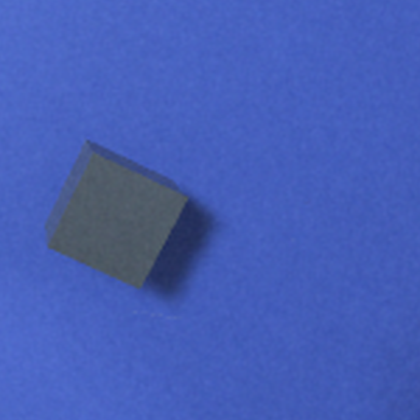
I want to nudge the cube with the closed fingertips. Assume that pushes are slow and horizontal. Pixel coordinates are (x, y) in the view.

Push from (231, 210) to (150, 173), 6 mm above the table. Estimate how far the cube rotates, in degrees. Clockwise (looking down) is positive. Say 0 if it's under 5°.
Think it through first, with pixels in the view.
In the view, it goes mostly left.
The center of mass is at (112, 211). Projected to the push's height, it's at (109, 205).
The push's line passes above the center of mass.
Pushing left, above the center of mass, turns it counterclockwise.
Answer: -31
